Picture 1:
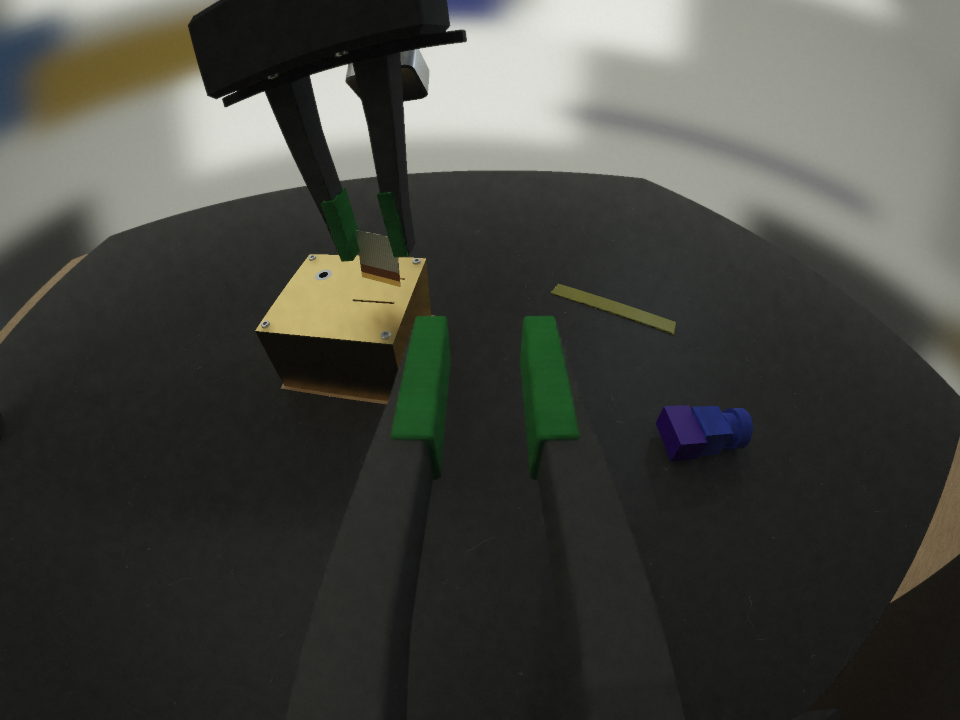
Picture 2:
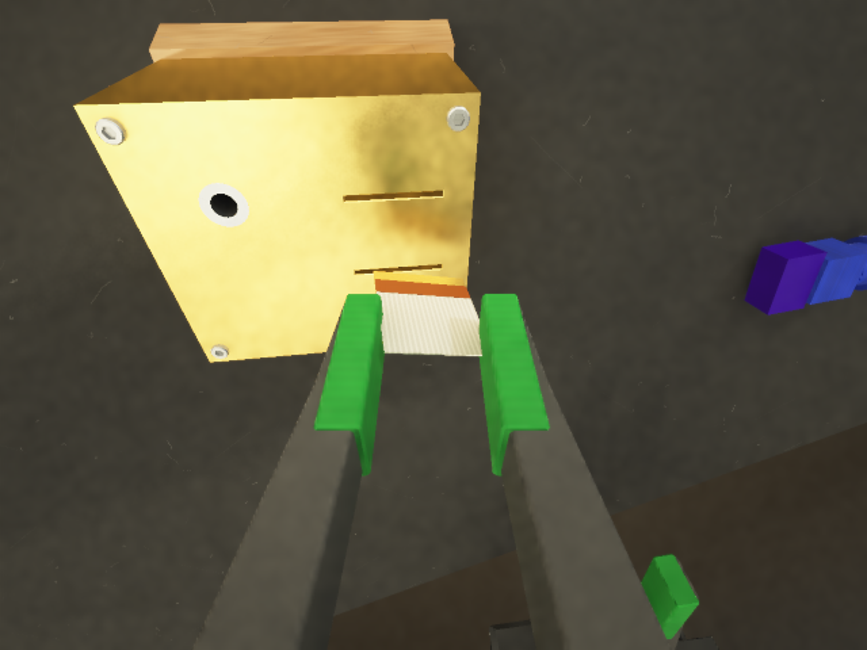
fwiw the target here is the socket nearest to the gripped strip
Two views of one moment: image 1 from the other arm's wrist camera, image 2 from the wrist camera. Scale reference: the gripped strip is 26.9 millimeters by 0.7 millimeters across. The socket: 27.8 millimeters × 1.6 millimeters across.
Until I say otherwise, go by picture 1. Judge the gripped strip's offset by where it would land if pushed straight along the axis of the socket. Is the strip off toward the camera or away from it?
away

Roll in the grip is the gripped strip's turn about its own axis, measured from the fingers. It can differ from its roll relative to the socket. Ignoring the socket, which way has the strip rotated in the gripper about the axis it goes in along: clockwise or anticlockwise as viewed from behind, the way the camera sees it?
clockwise

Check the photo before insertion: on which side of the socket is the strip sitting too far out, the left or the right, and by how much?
The right, 7.2 mm

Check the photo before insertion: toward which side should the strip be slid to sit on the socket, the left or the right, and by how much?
The left, 7.2 mm

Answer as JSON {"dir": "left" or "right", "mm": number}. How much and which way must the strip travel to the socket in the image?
{"dir": "left", "mm": 7.2}

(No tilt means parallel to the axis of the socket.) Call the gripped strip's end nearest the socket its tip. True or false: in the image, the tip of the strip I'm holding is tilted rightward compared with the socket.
False

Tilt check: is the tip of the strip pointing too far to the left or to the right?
left

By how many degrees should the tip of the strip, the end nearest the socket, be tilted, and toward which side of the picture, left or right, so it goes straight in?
3° to the right

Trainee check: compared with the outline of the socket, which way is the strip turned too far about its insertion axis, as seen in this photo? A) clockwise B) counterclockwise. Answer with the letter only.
A
